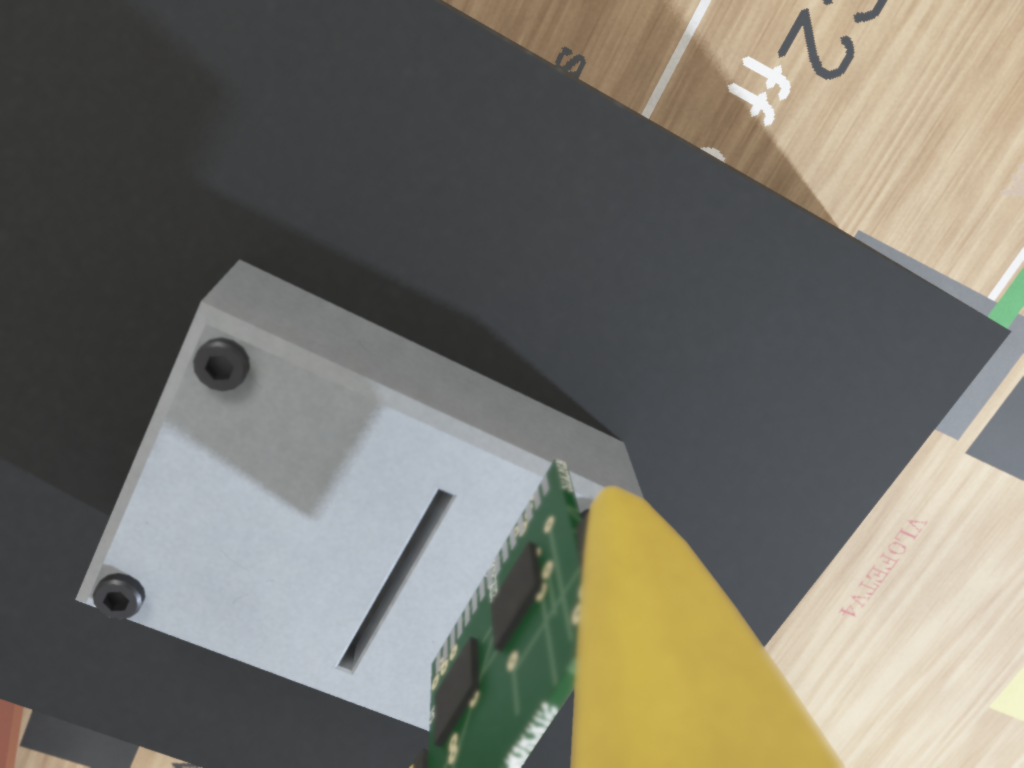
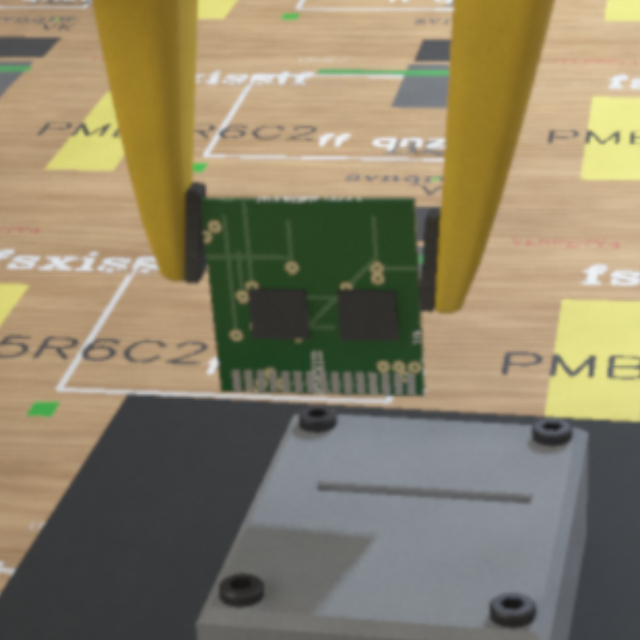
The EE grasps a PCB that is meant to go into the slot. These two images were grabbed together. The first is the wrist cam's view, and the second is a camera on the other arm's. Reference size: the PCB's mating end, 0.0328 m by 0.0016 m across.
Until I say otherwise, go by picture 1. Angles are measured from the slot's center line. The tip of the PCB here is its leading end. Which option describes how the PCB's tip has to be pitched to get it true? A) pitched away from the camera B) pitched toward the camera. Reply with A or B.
B

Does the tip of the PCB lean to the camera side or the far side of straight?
It leans to the far side, by 2°.

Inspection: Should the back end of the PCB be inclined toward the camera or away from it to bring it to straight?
The back end should be inclined 2° away from the camera.

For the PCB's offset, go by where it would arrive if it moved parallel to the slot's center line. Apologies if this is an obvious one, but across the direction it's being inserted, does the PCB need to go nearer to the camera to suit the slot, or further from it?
further

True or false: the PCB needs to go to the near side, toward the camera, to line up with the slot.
False

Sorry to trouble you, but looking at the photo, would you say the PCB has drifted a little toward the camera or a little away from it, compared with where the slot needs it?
toward

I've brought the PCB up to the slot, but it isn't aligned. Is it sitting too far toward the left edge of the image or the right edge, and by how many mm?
The right edge, 13.5 mm
